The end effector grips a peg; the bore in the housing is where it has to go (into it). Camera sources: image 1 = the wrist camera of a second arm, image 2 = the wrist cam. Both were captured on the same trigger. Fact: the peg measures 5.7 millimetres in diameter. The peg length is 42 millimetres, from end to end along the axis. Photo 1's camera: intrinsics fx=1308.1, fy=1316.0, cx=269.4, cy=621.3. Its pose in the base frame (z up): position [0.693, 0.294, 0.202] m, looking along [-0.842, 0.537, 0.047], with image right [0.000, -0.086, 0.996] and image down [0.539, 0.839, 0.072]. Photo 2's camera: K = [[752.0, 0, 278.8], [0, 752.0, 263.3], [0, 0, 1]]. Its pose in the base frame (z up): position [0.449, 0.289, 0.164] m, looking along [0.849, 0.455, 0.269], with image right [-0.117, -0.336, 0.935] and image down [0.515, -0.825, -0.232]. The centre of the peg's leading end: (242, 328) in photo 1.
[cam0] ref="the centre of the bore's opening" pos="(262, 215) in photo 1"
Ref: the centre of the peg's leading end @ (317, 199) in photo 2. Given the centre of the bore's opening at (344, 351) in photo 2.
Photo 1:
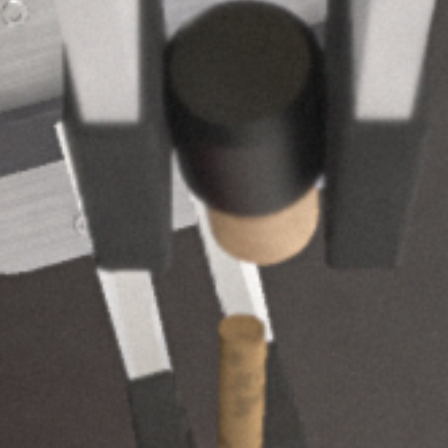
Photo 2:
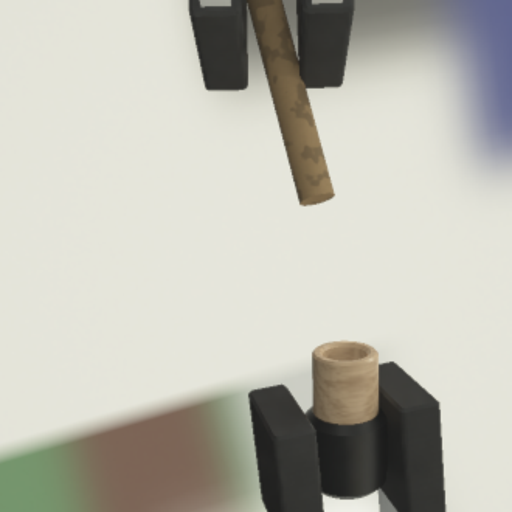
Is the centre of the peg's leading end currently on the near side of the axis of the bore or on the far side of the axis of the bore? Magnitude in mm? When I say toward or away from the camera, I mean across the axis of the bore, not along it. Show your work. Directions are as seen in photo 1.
Photo 1: tip at (242, 328), bore at (262, 215)
Photo 2: tip at (317, 199), bore at (344, 351)
Let g be the gap along the axis, d the offset away from photo 1's camera, and s the offset to the right in photo 1
s ≈ -4.4 mm
In photo 1 it looks 12.2 mm out along the axis: 0.5 g - 0.86 d - 0.03 s = 12.2
In photo 2 it looks 23.5 mm out along the axis: 0.94 g - 0.35 d + 0.06 s = 23.5
Solving: g = 25.6 mm, d = 0.8 mm
Answer: Far side, 0.8 mm
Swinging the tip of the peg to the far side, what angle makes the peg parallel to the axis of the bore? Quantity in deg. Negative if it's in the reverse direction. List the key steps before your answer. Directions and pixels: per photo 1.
Tip at (242, 328)
10 mm back along its center line: (240, 392)
If it were straight, that would be at (250, 363)
The difference has a component of 30.8 px to the near side
At about 7.42 px/mm, that's 30.8 / 7.42 = 4.2 mm
Its back end leans asin(4.2 / 10) = 25° that way, so its tip points to the far side
Answer: -25
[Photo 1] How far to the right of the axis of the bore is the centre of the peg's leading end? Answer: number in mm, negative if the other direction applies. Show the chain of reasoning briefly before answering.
Tip at (242, 328), bore at (262, 215)
Gap along the axis ≈ 25.7 mm
Pushed straight in, it lands at (218, 215)
Its miss has a component of 44.0 px left
Scale that way ≈ 9.99 px/mm
Offset = 44.0 / 9.99 = 4.4 mm
Answer: -4.4
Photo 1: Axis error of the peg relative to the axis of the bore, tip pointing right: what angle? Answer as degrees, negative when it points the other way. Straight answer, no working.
10
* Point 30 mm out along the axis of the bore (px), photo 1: (282, 344)
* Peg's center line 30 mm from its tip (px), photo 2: (271, 26)
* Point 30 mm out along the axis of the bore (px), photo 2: (343, 170)
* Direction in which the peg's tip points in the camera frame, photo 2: [0.24, 0.96, -0.17]
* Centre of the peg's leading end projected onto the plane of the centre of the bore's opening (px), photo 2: (319, 354)
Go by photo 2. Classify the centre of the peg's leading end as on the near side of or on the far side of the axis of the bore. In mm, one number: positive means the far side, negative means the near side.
-1.6
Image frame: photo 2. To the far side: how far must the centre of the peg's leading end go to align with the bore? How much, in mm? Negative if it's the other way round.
1.6
